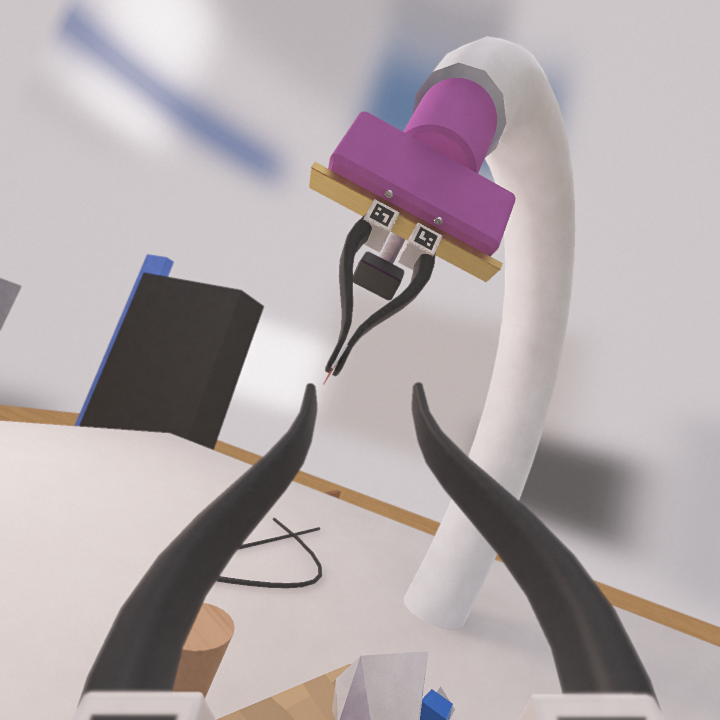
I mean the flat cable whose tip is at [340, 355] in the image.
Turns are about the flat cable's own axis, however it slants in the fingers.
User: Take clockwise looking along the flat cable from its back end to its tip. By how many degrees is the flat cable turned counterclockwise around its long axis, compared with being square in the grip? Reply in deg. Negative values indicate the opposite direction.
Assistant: 5
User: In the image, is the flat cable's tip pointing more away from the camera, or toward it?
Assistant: Toward
